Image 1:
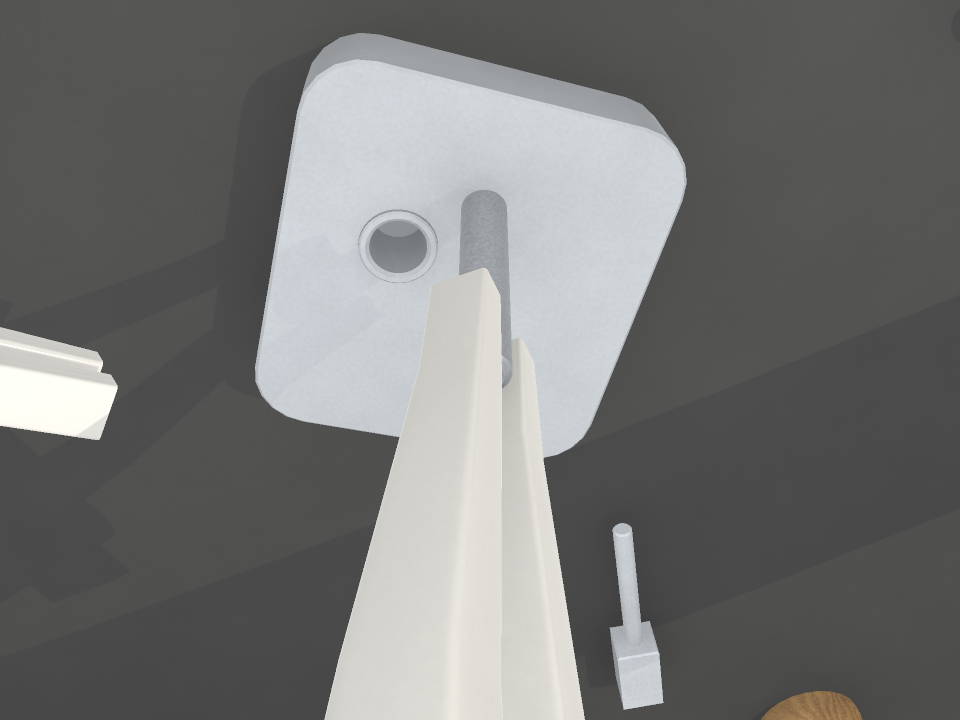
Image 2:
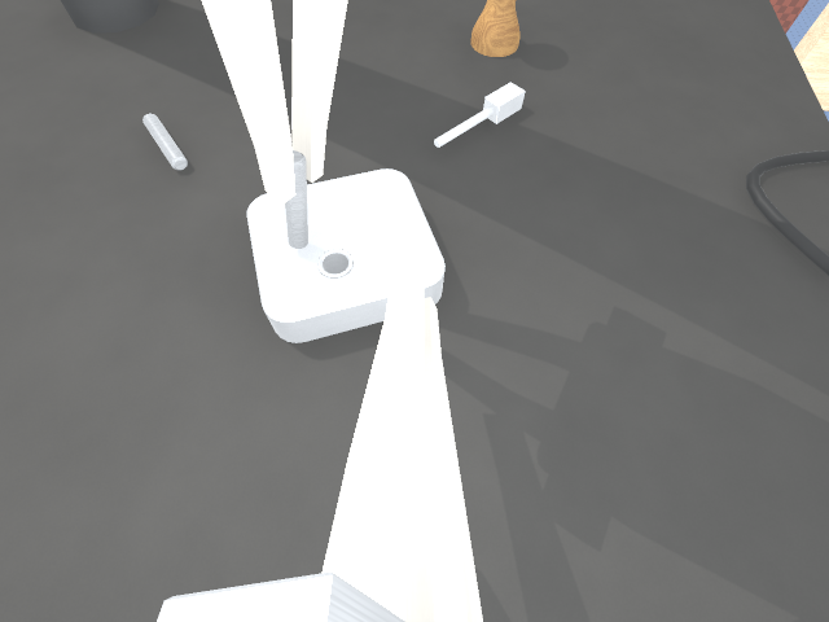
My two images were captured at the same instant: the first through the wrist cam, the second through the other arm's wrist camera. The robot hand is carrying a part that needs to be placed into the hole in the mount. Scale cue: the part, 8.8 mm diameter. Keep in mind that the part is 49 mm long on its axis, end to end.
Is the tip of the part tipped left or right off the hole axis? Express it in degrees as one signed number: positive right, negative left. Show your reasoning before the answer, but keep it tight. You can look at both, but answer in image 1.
Tip at (484, 206)
10 mm back along its center line: (484, 235)
If it were straight, that would be at (488, 228)
The difference has a component of 4.7 px left
At about 5.45 px/mm, that's 4.7 / 5.45 = 0.9 mm
Its back end leans asin(0.9 / 10) = 5° that way, so its tip points right
Final answer: 5
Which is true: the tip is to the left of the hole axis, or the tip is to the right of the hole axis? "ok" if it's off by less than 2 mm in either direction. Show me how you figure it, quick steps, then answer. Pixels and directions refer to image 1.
Tip at (484, 206), hole at (398, 249)
Gap along the axis ≈ 2.0 mm
Pushed straight in, it lands at (483, 201)
Its miss has a component of 89.0 px right
Scale that way ≈ 5.11 px/mm
Offset = 89.0 / 5.11 = 17.4 mm
Final answer: right
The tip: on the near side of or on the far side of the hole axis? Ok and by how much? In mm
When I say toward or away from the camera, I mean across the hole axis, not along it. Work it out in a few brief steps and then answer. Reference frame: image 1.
Image 1: tip at (484, 206), hole at (398, 249)
Image 2: tip at (298, 243), hole at (335, 262)
Let g be the gap along the axis, d the offset away from image 1's camera, and s the offset to the right in image 1
s ≈ 17.4 mm
In image 1 it looks -8.3 mm out along the axis: 0.44 g + 0.89 d - 0.1 s = -8.3
In image 2 it looks 11.8 mm out along the axis: 0.61 g + 0.28 d + 0.74 s = 11.8
Solving: g = 2.1 mm, d = -8.4 mm
Final answer: near side, 8.4 mm
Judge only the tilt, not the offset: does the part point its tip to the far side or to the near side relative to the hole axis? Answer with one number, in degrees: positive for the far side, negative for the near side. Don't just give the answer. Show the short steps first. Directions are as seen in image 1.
Tip at (484, 206)
10 mm back along its center line: (484, 235)
If it were straight, that would be at (488, 228)
The difference has a component of 7.2 px to the far side
At about 4.97 px/mm, that's 7.2 / 4.97 = 1.4 mm
Its back end leans asin(1.4 / 10) = 8° that way, so its tip points to the near side
Final answer: -8
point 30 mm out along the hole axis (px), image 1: (398, 326)
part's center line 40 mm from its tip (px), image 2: (294, 174)
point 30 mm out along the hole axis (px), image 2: (324, 215)
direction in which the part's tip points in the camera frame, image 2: [-0.18, 0.51, 0.84]
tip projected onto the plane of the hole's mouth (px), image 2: (299, 245)
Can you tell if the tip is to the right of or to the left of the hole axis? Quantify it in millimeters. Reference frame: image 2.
left, 13.3 mm
